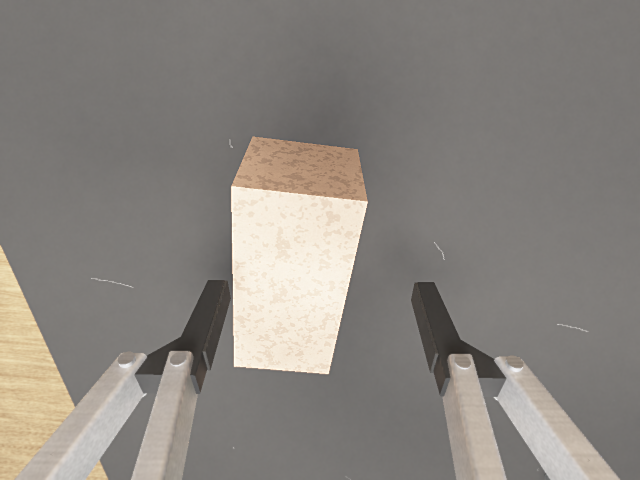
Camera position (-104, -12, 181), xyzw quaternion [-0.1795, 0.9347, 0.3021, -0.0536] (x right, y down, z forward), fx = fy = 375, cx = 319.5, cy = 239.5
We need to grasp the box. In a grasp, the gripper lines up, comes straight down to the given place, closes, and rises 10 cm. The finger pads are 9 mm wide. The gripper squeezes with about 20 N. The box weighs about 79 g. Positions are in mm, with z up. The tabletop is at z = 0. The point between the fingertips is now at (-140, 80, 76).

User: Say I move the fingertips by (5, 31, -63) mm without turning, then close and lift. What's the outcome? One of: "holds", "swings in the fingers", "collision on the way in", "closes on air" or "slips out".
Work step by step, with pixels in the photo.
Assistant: Open fingertips: (229, 247) and (354, 248)
Their height above the table: 13 mm
Way in: clear.
The fingers overlap it by 40 mm from their tips.
Width at the pads: 53 mm
Once gripped, the pads press on it about 5° from head-on.
Weight: about 79 g
Center of mass: (293, 263), 1 mm horizontally from the middle of where it's gripped
The pads can hold that.
Answer: holds

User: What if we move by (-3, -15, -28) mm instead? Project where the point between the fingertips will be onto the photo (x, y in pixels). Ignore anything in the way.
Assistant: (341, 222)

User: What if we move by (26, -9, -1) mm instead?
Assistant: (263, 251)

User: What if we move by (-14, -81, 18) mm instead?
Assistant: (504, 123)

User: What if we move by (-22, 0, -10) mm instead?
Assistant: (370, 288)

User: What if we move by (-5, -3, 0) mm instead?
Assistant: (336, 288)

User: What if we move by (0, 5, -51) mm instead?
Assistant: (317, 226)

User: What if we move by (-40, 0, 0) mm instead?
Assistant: (413, 317)

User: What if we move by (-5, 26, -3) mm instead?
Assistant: (308, 329)
